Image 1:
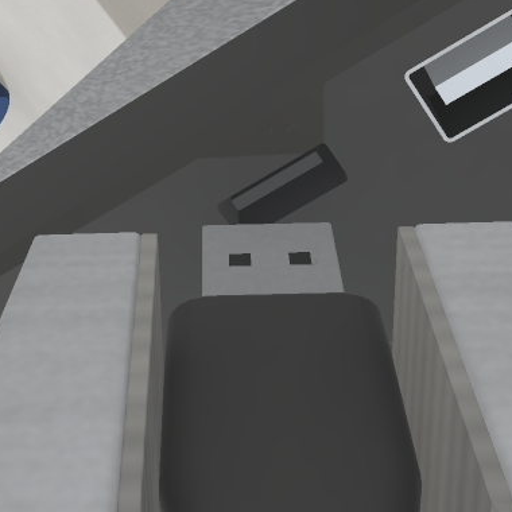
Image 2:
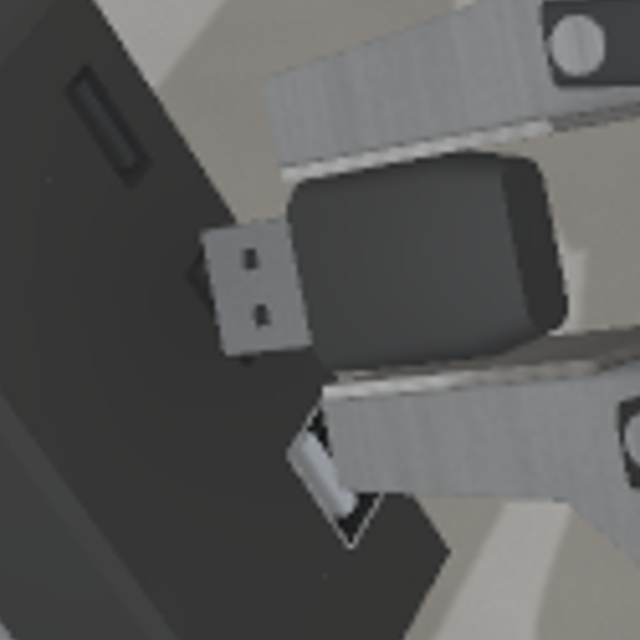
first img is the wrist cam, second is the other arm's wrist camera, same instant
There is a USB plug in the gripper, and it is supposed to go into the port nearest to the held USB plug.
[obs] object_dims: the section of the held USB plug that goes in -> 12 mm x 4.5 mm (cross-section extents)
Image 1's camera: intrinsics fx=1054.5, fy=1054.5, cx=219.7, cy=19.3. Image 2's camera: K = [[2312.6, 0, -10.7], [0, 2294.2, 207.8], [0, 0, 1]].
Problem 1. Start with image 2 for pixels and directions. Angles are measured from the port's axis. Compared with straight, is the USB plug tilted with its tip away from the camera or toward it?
It's tilted with its tip away from the camera.
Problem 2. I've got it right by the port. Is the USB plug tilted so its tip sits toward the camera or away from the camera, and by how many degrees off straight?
Tip away from the camera, 2.7°
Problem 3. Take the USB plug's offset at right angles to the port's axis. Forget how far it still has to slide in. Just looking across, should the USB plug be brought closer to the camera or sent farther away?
farther away
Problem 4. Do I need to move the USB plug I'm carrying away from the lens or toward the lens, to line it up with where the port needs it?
I need to move it away from the lens.
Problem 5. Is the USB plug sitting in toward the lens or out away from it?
in
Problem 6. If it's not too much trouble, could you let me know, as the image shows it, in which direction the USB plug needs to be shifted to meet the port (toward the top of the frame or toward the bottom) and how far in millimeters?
Toward the bottom of the frame, 1.5 mm
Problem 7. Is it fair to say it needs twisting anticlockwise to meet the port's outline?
Yes
